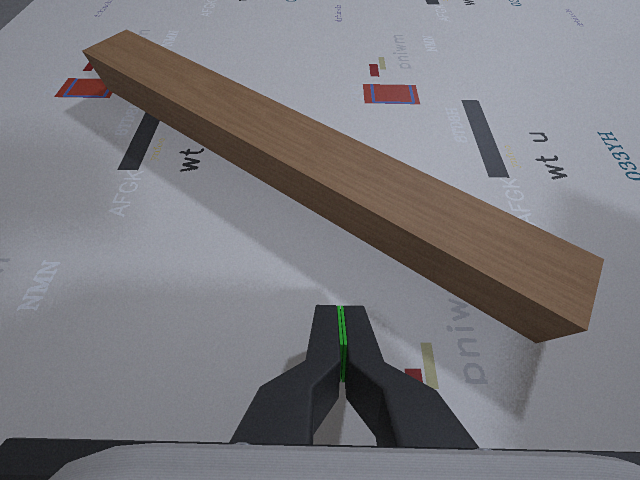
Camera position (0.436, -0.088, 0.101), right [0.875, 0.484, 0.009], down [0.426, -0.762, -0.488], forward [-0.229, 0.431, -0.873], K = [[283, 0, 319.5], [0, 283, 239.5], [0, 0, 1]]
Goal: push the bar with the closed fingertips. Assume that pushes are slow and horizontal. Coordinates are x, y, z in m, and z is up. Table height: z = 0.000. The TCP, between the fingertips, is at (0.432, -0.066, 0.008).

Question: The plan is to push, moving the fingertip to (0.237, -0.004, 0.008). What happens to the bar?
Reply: It slides along with almost no turn.

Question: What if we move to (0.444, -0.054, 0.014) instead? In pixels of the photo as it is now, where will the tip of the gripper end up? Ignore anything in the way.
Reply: (393, 305)

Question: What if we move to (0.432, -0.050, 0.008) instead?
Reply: (359, 282)
